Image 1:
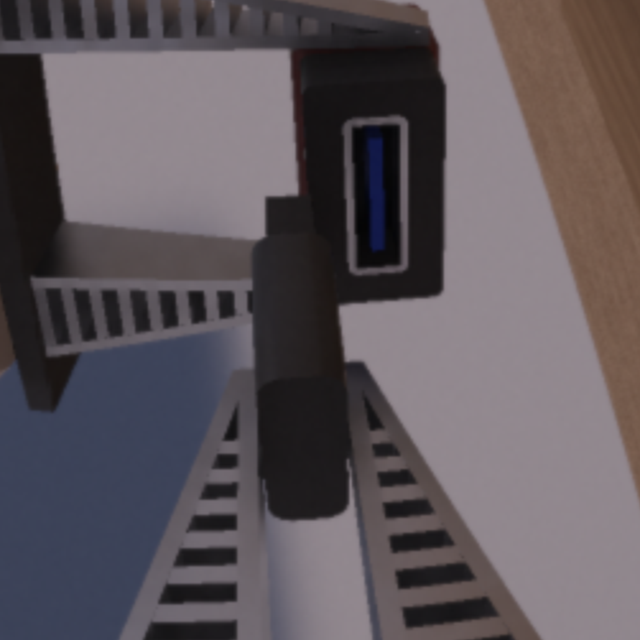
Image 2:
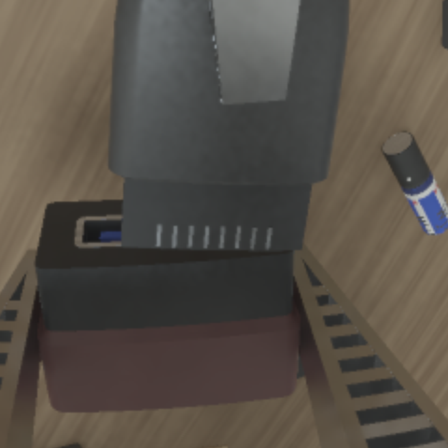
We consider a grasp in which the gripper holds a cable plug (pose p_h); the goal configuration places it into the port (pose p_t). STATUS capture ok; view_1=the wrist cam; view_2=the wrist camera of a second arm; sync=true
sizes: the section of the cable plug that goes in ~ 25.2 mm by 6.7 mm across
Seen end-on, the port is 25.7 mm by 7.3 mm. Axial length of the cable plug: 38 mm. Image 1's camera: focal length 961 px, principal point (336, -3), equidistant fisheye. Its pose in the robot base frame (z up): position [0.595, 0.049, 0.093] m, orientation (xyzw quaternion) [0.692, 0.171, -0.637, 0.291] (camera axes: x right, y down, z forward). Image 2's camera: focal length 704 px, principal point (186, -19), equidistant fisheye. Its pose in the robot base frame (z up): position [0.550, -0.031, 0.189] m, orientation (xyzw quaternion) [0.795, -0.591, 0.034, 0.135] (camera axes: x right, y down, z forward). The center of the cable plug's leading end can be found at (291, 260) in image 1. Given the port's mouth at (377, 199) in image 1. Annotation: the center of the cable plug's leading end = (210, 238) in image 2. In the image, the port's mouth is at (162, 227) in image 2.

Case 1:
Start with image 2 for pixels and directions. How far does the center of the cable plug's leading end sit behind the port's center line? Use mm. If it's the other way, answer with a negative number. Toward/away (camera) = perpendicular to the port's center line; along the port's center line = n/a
-13.4
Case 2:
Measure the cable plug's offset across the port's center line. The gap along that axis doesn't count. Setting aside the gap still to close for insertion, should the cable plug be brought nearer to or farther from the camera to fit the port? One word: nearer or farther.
farther
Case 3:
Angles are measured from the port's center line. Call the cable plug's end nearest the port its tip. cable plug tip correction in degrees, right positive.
6
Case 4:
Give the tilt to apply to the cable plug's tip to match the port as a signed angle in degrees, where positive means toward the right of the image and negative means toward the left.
+6°
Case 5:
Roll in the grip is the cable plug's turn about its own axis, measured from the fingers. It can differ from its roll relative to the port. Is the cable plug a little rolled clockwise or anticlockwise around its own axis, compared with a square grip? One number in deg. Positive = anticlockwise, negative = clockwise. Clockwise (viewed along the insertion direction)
-1
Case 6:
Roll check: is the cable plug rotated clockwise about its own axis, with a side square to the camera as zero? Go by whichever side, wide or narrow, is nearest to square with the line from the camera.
No
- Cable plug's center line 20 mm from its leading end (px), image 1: (297, 354)
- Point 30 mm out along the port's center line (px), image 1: (401, 315)
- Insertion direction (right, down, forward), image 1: [-0.06, -0.31, 0.95]
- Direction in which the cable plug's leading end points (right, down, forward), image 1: [-0.08, -0.41, 0.91]
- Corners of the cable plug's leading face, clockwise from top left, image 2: (121, 223), (292, 227), (301, 251), (120, 247)
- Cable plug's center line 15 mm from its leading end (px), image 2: (220, 143)
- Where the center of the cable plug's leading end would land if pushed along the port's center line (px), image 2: (211, 272)
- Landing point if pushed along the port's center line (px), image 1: (290, 239)
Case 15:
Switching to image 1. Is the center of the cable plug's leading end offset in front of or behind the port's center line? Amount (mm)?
Behind, 5.6 mm
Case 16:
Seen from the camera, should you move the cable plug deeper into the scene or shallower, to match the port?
Shallower
